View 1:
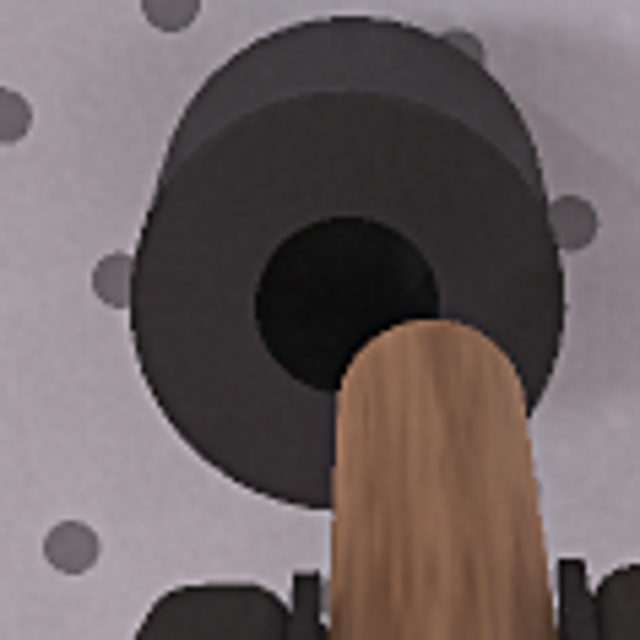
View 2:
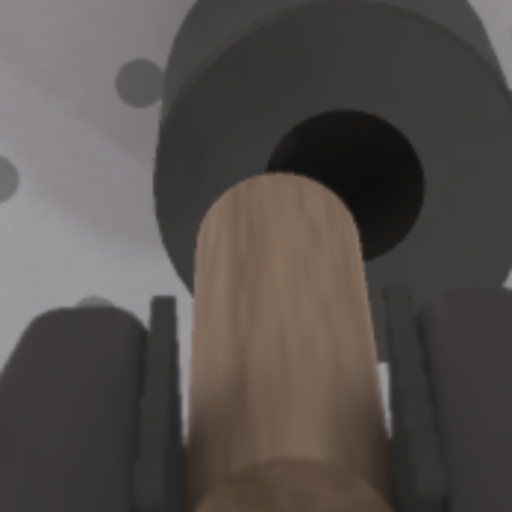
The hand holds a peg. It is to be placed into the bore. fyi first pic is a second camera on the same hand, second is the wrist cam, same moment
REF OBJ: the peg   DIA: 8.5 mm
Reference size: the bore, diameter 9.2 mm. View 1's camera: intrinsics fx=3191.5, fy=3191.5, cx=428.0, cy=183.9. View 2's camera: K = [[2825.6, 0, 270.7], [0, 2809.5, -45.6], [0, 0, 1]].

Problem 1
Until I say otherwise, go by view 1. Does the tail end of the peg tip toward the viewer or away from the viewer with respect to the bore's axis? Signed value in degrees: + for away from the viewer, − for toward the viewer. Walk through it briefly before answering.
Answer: Tip at (431, 409)
20 mm back along its center line: (438, 557)
If it were straight, that would be at (438, 557)
The difference has a component of 0.0 px toward the viewer
At about 24.16 px/mm, that's 0.0 / 24.16 = 0.0 mm
Its tail end leans asin(0.0 / 20) = 0° that way
=> 0

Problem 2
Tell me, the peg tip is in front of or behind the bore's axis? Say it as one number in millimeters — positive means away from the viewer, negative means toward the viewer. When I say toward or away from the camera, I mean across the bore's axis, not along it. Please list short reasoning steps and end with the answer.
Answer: View 1: tip at (431, 409), bore at (347, 306)
View 2: tip at (278, 252), bore at (344, 187)
Let g be the gap along the axis, d the offset away from view 1's camera, and s the offset to the right in view 1
s ≈ 4.0 mm
In view 1 it looks 4.5 mm out along the axis: 0.26 g + 0.96 d - 0.05 s = 4.5
In view 2 it looks 2.8 mm out along the axis: 0.26 g - 0.95 d - 0.14 s = 2.8
Solving: g = 15.5 mm, d = 0.7 mm
=> 0.7

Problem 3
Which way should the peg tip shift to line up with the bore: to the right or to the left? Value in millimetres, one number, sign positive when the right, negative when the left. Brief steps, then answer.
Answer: Tip at (431, 409), bore at (347, 306)
Gap along the axis ≈ 15.4 mm
Pushed straight in, it lands at (427, 320)
Its miss has a component of 79.6 px to the right
Scale that way ≈ 19.98 px/mm
Offset = 79.6 / 19.98 = 4.0 mm
=> -4.0

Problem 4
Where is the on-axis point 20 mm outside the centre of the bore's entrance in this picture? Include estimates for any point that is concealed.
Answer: (342, 424)

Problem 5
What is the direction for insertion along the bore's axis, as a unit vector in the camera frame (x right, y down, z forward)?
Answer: [-0.01, -0.22, 0.97]

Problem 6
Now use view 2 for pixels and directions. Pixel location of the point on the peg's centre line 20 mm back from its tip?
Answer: (284, 379)

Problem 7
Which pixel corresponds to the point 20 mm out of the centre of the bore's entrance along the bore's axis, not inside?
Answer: (358, 292)

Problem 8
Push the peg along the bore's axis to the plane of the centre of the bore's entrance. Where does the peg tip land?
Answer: (274, 175)

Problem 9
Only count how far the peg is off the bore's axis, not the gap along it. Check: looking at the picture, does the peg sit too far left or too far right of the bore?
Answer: Too far left
